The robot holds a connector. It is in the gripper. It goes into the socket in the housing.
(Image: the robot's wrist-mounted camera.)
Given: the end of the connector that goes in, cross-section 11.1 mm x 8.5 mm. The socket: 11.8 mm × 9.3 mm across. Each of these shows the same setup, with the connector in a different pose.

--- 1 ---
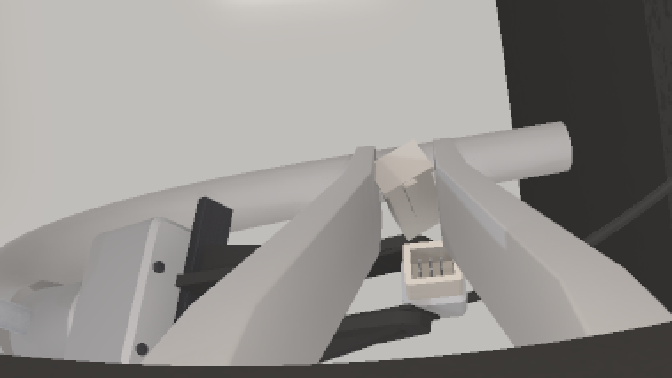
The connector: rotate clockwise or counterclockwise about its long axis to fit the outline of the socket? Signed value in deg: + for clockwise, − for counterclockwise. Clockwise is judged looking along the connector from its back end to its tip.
24
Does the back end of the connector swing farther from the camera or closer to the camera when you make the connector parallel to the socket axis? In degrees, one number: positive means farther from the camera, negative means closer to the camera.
1
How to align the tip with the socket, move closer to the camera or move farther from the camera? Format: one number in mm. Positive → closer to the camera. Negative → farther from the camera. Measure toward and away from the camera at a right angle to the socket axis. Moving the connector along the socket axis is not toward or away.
-0.6
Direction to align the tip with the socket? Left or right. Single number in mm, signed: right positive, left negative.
2.3
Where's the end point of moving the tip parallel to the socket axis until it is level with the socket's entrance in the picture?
(424, 264)

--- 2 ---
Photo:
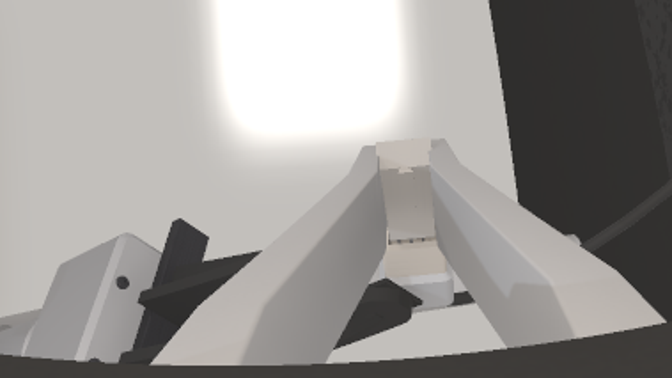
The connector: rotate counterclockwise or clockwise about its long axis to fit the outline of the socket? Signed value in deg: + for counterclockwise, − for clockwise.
0
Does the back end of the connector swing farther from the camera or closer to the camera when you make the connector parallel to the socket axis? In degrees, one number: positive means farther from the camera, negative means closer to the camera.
0
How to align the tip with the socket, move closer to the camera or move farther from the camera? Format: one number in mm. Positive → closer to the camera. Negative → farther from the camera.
0.0
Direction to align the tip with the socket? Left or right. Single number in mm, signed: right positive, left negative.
0.0
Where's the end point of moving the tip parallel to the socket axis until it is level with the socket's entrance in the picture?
(411, 228)

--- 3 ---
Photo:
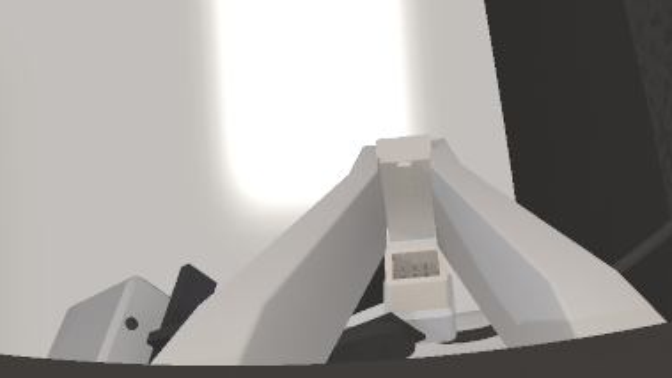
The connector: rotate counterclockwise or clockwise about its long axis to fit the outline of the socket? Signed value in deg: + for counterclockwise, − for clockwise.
0
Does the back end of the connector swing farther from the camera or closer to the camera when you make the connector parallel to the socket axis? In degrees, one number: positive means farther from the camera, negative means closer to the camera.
0
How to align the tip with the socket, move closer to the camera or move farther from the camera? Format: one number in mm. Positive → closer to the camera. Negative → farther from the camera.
-0.3
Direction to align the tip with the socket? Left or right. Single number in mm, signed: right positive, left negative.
0.0
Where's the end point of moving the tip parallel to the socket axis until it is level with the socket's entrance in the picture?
(415, 265)
